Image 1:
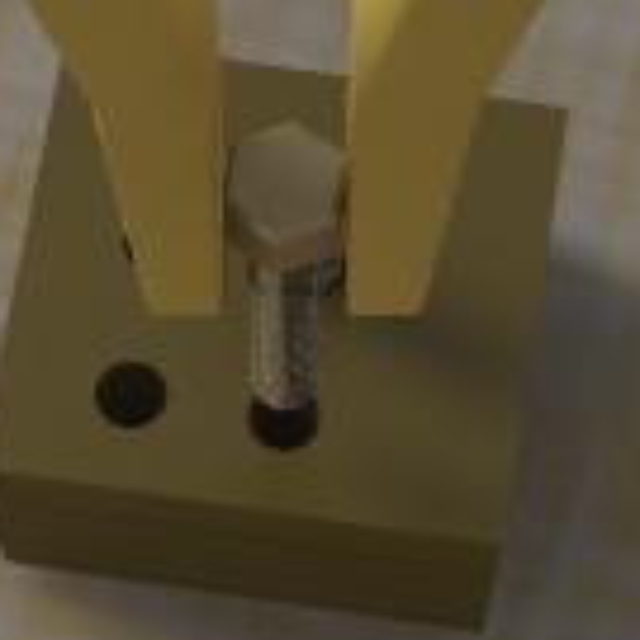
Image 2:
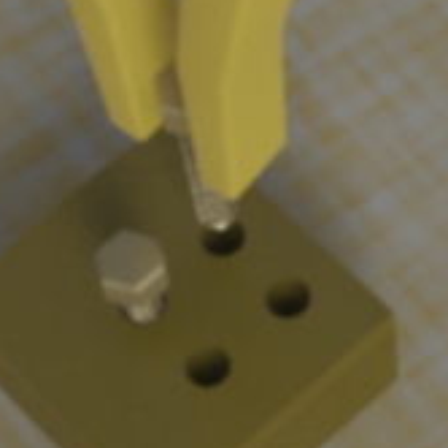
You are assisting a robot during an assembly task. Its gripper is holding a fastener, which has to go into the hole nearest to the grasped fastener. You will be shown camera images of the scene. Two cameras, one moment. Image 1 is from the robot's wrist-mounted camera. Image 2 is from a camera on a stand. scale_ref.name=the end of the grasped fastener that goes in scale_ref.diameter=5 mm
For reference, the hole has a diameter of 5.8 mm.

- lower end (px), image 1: (286, 381)
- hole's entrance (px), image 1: (284, 417)
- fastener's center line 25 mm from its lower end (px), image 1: (284, 203)
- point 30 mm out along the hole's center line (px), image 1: (284, 210)
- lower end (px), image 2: (216, 211)
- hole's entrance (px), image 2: (222, 236)
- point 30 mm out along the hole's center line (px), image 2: (193, 104)
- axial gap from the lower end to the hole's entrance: 6.0 mm
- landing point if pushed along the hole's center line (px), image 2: (221, 236)
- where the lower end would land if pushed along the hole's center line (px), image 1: (286, 417)
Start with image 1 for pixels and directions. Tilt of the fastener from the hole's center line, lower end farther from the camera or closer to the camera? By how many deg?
0°
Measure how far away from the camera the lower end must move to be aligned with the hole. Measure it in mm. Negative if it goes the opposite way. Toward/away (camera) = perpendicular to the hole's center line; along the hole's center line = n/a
0.1
